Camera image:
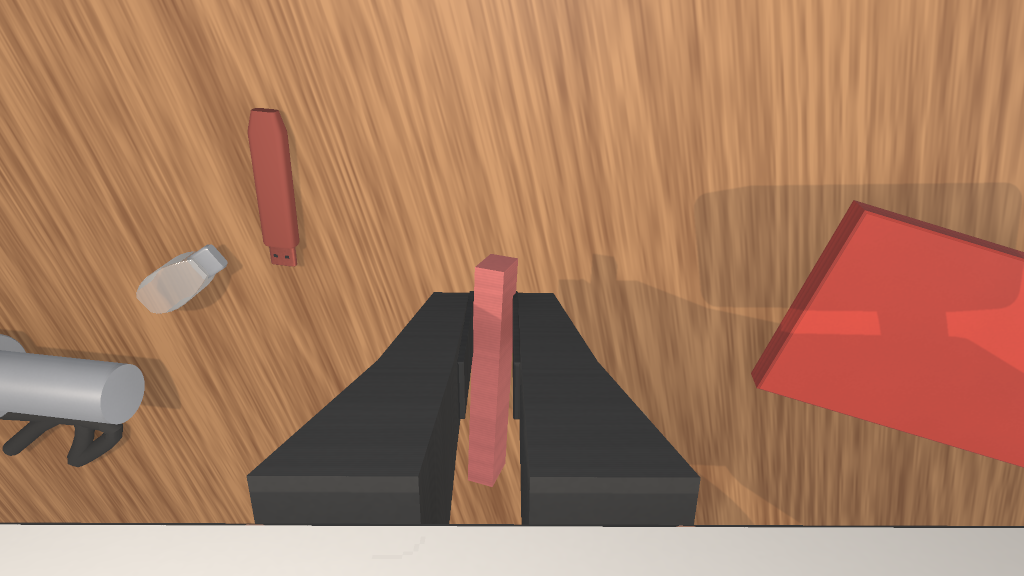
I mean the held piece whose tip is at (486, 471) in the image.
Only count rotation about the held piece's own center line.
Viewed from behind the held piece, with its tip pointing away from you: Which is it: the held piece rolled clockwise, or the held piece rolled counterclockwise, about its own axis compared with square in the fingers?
clockwise
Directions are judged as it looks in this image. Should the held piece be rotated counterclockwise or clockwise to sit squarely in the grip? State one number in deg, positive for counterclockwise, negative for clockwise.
19.2
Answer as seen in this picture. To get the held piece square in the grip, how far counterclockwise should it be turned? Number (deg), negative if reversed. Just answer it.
19.2
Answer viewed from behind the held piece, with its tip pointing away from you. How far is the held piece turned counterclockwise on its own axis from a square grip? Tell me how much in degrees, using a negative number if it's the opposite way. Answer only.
-19.2
